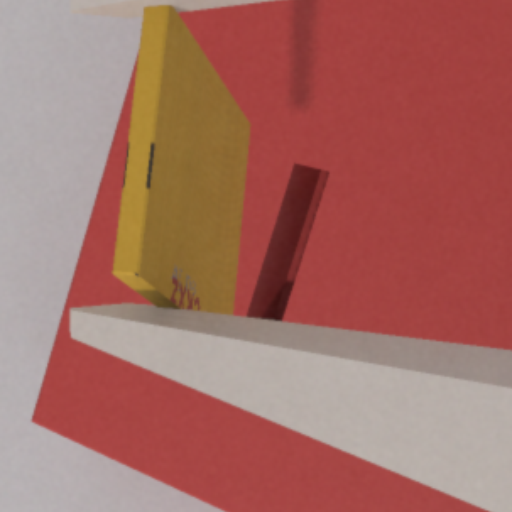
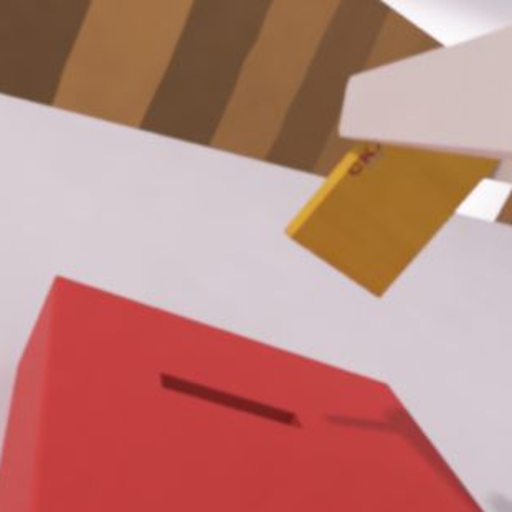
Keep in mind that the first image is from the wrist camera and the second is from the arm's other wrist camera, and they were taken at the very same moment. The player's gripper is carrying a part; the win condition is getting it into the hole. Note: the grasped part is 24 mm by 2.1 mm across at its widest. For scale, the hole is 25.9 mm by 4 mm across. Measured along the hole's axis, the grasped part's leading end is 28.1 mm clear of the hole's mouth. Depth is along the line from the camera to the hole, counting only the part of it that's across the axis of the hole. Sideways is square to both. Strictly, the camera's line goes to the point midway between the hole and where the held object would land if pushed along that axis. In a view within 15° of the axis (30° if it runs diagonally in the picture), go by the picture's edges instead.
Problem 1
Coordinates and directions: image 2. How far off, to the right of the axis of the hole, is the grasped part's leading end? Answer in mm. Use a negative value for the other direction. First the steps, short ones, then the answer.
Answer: Leading end at (333, 266), hole at (232, 401)
Gap along the axis ≈ 28.1 mm
Pushed straight in, it lands at (258, 414)
Its miss has a component of 30.3 px to the right
Scale that way ≈ 6.34 px/mm
Offset = 30.3 / 6.34 = 4.8 mm
So: 4.8

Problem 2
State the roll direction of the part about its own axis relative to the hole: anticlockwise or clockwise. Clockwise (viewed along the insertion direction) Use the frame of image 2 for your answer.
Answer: Anticlockwise

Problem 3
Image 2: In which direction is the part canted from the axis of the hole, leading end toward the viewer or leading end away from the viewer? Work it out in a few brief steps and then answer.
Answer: If it were straight, the part would be seen about 76° from end-on
It's seen about 84° from end-on
Its tail end leans 84 - 76 = 8° away from the viewer, so its leading end points toward the viewer
So: Toward

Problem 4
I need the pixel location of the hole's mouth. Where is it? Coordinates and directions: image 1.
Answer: (280, 267)

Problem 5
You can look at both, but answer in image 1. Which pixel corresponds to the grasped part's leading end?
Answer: (230, 233)

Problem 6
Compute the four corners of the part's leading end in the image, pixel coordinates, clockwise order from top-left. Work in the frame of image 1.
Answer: (229, 125), (251, 125), (230, 347), (208, 345)

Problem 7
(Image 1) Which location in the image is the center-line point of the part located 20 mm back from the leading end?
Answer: (179, 176)

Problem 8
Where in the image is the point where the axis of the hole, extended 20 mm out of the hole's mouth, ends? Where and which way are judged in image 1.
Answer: (227, 269)

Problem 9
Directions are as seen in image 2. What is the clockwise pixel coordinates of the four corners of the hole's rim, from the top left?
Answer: (159, 371), (295, 413), (303, 429), (162, 387)

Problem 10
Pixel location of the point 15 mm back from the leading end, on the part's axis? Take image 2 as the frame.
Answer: (395, 194)

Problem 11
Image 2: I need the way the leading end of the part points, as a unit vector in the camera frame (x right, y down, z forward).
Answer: [-0.62, 0.78, 0.11]

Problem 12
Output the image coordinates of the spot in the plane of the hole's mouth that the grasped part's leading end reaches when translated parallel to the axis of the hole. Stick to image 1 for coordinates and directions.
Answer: (304, 235)
